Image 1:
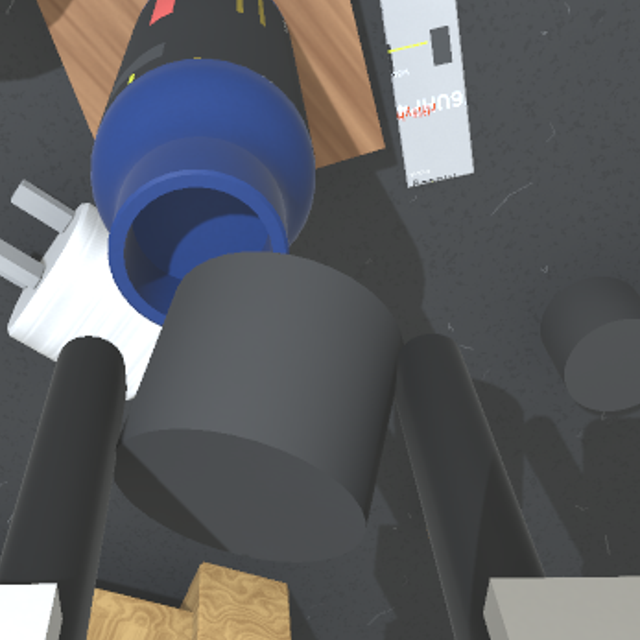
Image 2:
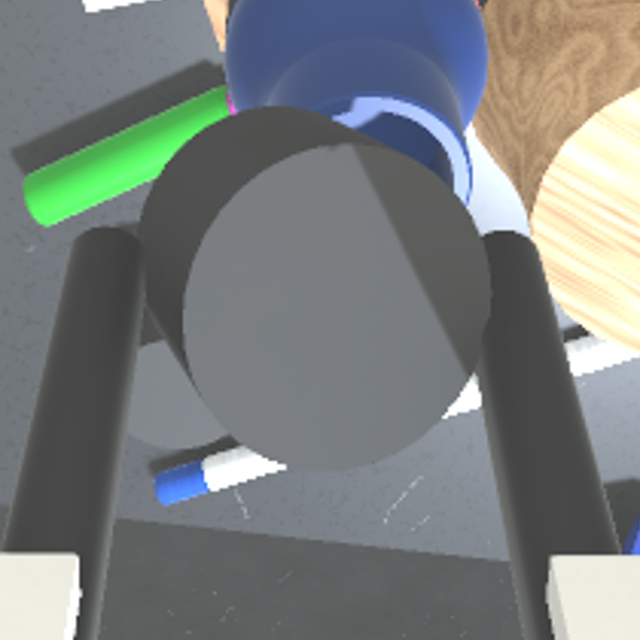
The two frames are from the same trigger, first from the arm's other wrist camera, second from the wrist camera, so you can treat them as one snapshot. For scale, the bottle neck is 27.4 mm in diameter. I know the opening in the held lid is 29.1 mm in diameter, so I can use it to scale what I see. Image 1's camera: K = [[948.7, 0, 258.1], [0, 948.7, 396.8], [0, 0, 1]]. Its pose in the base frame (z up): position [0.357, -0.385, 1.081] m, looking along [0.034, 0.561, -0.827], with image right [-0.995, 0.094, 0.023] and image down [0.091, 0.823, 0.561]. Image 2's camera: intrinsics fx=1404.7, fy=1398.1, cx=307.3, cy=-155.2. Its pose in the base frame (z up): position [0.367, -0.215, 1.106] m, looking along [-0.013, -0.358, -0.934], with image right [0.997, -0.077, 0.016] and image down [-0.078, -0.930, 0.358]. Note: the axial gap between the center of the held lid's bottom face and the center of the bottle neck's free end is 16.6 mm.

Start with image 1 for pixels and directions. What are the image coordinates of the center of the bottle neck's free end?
(198, 258)
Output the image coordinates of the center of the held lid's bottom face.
(286, 331)
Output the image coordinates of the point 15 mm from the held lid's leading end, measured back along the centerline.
(260, 421)
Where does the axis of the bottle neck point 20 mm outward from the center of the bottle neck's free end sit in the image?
(194, 324)
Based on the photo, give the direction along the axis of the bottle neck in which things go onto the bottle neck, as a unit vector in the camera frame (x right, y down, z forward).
[-0.02, -0.56, 0.83]
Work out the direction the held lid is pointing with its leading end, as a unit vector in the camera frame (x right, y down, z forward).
[0.25, -0.81, 0.53]
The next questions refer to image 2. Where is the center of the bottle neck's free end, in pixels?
(368, 184)
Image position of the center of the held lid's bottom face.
(270, 242)
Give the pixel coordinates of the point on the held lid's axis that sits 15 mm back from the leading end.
(307, 275)
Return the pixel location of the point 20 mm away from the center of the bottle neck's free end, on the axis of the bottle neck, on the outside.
(377, 283)
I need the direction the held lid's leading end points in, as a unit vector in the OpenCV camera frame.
[-0.29, 0.03, 0.96]
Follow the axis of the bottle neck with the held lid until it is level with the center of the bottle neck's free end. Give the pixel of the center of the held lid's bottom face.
(271, 162)
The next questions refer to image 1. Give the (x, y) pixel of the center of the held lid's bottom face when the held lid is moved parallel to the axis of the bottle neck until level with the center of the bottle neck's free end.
(281, 276)
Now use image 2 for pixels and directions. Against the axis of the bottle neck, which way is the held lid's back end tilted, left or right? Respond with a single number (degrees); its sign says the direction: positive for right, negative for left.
17
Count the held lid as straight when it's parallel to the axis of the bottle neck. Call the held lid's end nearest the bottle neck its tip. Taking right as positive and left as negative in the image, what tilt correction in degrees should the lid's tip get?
17°
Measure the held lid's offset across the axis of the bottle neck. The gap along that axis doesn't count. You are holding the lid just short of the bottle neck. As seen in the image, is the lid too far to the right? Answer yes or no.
No
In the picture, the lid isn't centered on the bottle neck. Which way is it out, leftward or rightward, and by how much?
Leftward, 12.4 mm
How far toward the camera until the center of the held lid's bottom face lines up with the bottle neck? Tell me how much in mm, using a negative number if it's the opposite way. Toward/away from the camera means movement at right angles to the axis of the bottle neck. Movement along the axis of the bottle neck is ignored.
-3.9
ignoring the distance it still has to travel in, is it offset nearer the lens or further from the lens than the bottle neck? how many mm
nearer the lens, 3.9 mm
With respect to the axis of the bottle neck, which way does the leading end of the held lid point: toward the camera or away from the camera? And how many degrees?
22° away
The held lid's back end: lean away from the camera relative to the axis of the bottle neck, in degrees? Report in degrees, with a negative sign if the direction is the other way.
-22
